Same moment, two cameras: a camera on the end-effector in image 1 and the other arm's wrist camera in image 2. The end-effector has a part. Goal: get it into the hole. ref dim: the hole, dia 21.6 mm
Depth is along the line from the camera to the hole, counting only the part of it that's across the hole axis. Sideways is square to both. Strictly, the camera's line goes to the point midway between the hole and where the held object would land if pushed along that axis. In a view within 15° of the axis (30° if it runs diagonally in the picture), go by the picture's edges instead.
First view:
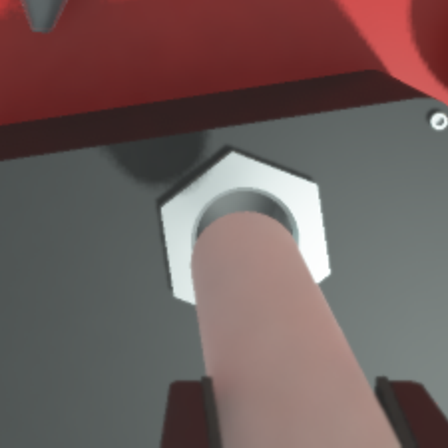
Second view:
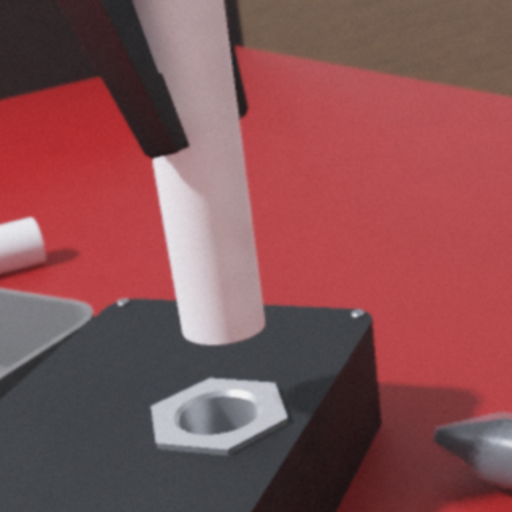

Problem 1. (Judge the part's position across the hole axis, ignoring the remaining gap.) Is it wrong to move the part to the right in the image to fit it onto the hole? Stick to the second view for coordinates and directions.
Yes
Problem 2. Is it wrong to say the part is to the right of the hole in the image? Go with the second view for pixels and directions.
No
